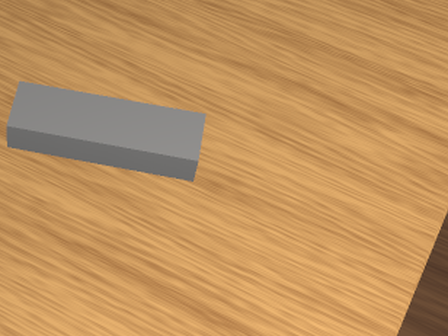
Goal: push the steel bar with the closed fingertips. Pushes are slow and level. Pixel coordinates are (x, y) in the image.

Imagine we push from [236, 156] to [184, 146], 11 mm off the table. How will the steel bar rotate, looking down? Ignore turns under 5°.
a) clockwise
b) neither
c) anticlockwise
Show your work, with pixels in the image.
In the image, it goes mostly left.
The center of mass is at [105, 130].
The push's line passes through the center of mass.
Pushing left, through the center of mass, slides it with almost no turn.
Answer: b
